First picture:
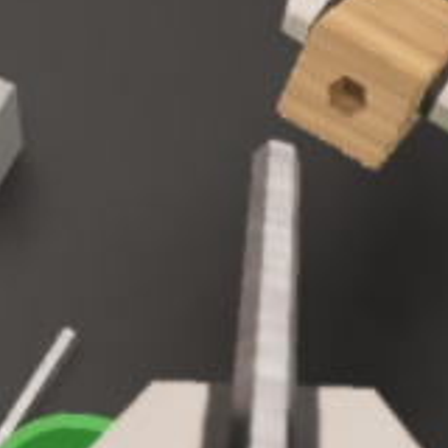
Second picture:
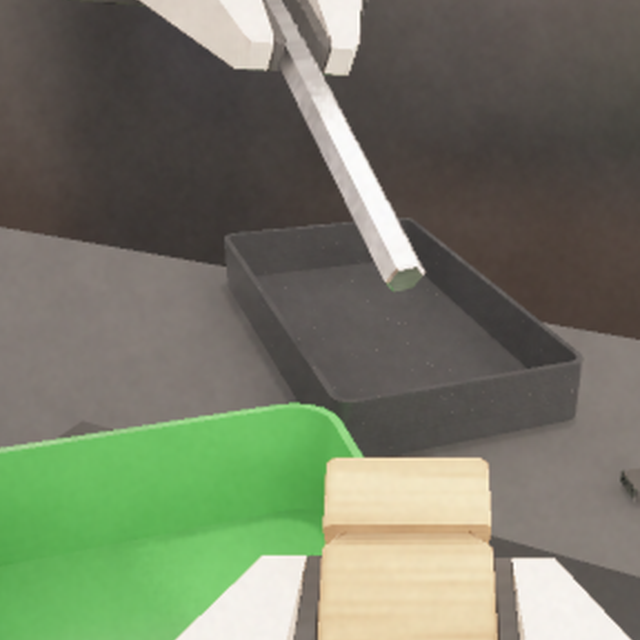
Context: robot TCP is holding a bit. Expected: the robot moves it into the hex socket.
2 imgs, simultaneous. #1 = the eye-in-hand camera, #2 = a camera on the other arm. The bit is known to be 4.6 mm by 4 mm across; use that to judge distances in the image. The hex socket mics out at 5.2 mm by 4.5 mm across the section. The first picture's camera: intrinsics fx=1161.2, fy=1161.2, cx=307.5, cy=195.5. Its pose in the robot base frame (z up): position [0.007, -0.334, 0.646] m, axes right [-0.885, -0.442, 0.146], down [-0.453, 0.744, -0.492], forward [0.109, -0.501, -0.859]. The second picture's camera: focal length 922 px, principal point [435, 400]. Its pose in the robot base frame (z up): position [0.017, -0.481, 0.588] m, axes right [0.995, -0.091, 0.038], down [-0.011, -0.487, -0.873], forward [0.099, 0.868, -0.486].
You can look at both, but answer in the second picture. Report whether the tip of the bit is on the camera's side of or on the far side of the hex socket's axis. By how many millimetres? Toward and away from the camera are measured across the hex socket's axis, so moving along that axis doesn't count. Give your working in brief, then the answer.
The second picture: tip at [406, 279], hex socket at [407, 490]
The first picture: tip at [276, 158], hex socket at [347, 97]
Let g be the gap along the axis, d the offset away from the second picture's camera, and s the offset to the right in the second picture
s ≈ -0.1 mm
In the second picture it looks 22.0 mm out along the axis: 0.89 g - 0.45 d = 22.0
In the first picture it looks 8.9 mm out along the axis: 0.47 g + 0.85 d + 0.26 s = 8.9
Solving: g = 23.5 mm, d = -2.5 mm
Final answer: camera's side, 2.5 mm
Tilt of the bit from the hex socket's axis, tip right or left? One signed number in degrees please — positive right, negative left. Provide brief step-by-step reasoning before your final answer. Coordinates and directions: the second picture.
Tip at [406, 279]
30 mm back along its center line: [312, 93]
If it were straight, that would be at [406, 89]
The difference has a component of 92.8 px left
At about 8.31 px/mm, that's 92.8 / 8.31 = 11.2 mm
Its back end leans asin(11.2 / 30) = 22° that way, so its tip points right
Final answer: 22
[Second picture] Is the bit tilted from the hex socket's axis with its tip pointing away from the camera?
yes
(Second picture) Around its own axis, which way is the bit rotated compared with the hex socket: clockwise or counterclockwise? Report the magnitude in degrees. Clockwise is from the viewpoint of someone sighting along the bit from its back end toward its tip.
counterclockwise, 6°
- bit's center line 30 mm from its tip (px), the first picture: [265, 364]
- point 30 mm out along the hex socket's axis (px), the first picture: [239, 204]
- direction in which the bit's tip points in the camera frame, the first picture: [0.00, -0.54, 0.84]
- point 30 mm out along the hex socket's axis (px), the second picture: [407, 247]
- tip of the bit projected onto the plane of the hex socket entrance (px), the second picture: [406, 479]
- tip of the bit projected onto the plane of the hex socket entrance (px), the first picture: [356, 80]
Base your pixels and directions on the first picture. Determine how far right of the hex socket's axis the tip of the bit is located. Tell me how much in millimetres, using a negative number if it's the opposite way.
1.1
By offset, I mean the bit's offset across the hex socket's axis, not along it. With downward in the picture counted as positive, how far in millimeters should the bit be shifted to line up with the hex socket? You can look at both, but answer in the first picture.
+2.1 mm
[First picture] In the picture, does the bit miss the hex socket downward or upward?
It misses upward in the picture.
